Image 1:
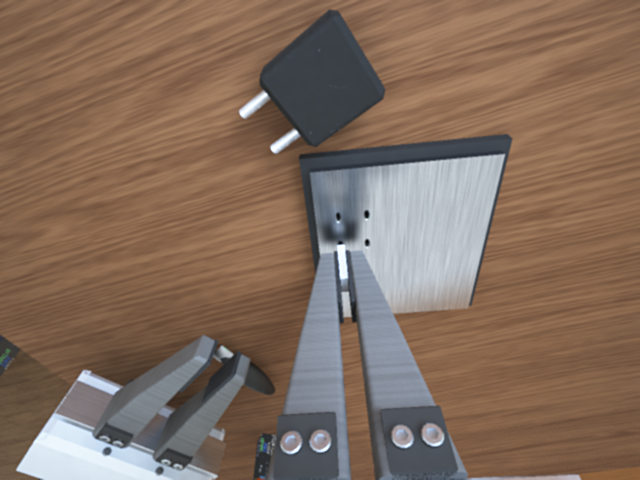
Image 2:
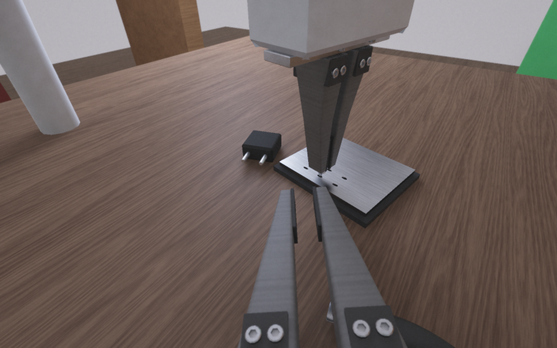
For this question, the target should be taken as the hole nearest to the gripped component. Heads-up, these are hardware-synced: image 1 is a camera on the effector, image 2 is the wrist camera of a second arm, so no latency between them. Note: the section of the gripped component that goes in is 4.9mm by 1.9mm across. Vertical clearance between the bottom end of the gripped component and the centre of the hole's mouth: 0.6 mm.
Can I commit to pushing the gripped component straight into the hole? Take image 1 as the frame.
Yes. It's lined up and straight, so guide it straight in.
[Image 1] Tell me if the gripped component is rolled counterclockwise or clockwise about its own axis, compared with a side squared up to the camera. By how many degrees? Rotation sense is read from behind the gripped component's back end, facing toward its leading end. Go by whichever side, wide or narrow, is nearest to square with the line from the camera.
Unclear from this view: somewhere between 30.0° clockwise and 3.0° counterclockwise. A closer look or another angle would help.
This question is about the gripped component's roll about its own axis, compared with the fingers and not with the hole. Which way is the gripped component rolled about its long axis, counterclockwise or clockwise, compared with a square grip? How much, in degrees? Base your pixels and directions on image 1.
Unclear from this view: probably between 10.0° clockwise and 22.0° counterclockwise. I'd look again from closer, or from another side.
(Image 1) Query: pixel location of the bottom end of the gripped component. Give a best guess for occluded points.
[340, 246]
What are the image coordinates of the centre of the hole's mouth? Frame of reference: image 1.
[340, 245]
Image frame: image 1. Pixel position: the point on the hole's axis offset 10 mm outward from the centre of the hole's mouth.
[341, 258]
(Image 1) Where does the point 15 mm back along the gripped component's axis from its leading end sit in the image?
[342, 265]
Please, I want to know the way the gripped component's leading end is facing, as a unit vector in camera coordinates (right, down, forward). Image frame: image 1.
[-0.01, -0.62, 0.79]
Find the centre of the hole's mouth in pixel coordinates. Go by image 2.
[319, 176]
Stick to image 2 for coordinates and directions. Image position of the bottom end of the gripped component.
[320, 175]
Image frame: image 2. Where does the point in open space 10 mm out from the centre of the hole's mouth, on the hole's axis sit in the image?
[320, 167]
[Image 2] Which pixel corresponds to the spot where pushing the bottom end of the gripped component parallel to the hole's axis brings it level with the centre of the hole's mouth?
[319, 175]
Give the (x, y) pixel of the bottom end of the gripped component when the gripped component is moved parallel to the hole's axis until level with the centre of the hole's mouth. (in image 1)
[340, 245]
